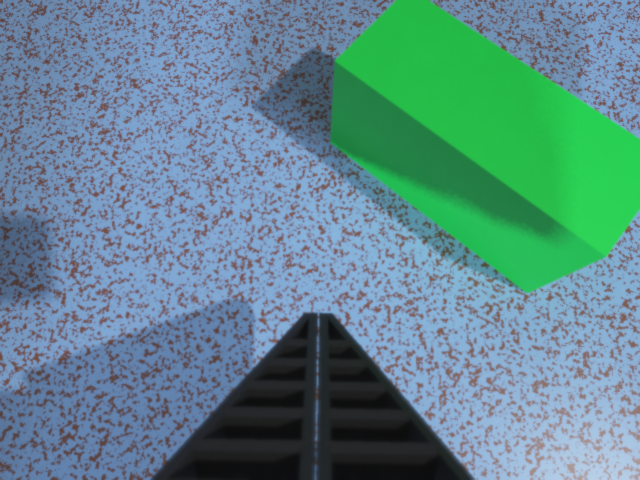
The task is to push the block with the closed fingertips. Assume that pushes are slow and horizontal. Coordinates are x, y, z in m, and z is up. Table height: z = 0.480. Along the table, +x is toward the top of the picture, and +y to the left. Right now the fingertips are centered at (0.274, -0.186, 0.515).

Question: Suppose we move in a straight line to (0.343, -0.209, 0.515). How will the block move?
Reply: It slides, and turns clockwise by about 25° (seen from above).

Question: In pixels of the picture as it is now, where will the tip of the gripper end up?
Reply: (401, 61)
